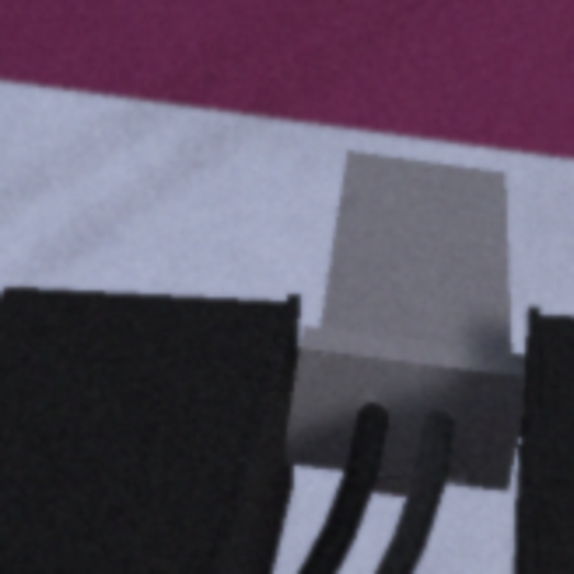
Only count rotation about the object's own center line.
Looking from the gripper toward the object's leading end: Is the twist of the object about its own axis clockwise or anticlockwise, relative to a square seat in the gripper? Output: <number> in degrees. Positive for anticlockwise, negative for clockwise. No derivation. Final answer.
-6
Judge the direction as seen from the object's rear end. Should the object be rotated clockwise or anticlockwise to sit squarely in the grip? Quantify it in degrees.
6° anticlockwise
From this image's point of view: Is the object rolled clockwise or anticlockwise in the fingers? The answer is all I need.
clockwise
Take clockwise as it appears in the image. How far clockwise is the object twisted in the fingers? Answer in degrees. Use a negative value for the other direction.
6
